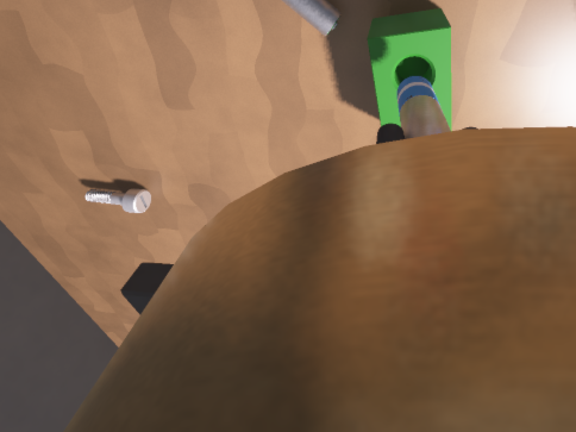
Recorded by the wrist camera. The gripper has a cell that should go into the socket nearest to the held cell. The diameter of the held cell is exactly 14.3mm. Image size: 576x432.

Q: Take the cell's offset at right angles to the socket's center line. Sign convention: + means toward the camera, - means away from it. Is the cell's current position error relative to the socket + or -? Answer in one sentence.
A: The error is +.

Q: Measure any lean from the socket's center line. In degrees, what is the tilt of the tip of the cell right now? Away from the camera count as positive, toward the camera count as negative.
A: +4°

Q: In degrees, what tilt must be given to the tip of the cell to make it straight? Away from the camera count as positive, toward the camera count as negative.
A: -4°

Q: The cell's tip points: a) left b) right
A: a

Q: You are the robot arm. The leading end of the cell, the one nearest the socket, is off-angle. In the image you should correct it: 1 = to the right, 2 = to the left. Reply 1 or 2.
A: 1
